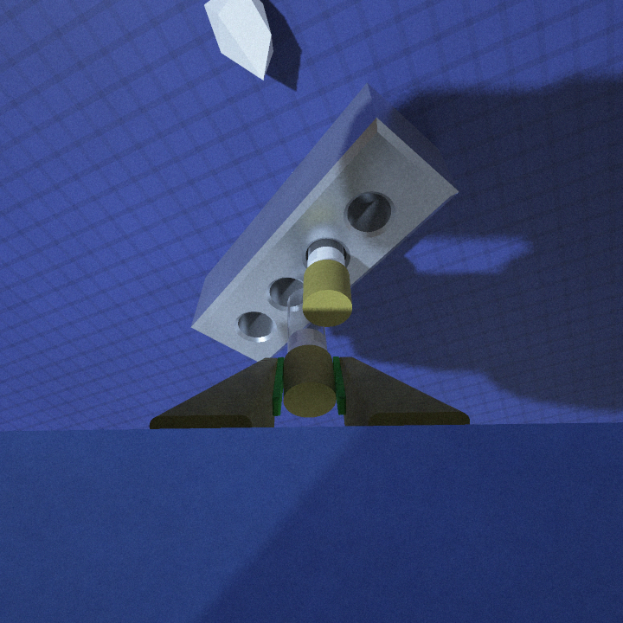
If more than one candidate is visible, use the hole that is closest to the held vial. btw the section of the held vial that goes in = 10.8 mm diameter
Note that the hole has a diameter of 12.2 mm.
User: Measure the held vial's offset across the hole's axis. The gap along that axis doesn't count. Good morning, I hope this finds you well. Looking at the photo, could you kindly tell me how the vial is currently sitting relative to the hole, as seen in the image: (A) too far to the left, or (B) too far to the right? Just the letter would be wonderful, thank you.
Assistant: B
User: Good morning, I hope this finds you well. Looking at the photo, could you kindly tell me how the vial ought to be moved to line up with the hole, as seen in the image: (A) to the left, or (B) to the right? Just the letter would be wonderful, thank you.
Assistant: A
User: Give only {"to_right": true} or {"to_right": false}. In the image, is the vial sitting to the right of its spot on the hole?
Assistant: {"to_right": true}
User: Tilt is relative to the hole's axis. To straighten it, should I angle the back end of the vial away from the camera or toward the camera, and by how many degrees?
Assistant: Away from the camera, 4.2 degrees
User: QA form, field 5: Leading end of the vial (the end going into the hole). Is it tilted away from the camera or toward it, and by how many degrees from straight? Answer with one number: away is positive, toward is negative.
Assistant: 4.2°
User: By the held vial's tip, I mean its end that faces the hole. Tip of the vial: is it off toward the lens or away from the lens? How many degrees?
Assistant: Away from the lens, 4.2°
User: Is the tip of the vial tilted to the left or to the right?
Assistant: The tip is tilted to the left.
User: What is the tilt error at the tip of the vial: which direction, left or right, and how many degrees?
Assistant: Left, 2.6°
